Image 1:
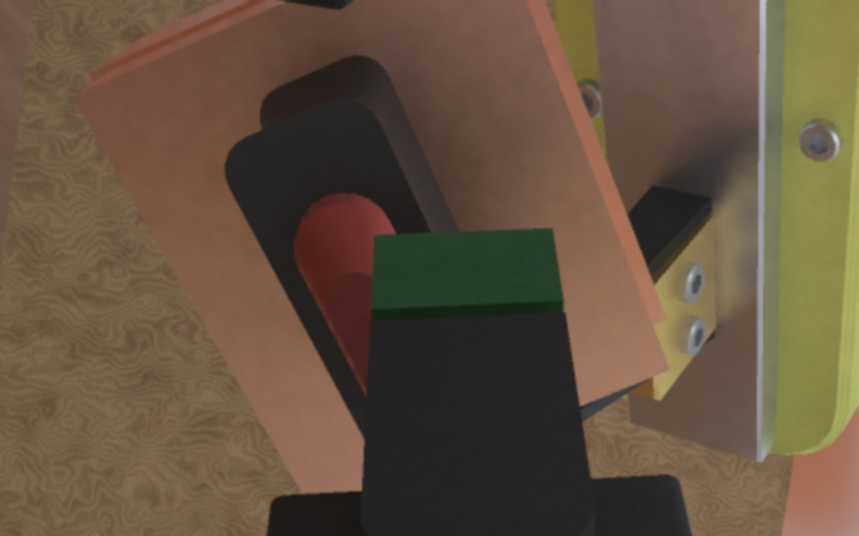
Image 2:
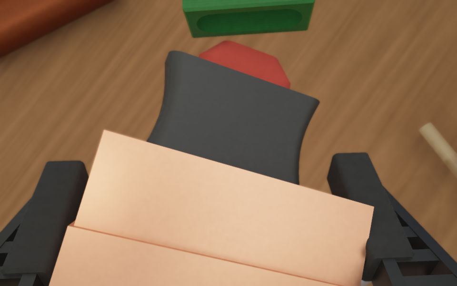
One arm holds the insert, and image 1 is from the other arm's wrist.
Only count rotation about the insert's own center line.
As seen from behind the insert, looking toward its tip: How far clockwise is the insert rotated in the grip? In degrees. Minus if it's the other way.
14

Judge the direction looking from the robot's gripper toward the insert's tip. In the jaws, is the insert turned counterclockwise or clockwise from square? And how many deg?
Clockwise, 14°

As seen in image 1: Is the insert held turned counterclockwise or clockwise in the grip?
Counterclockwise
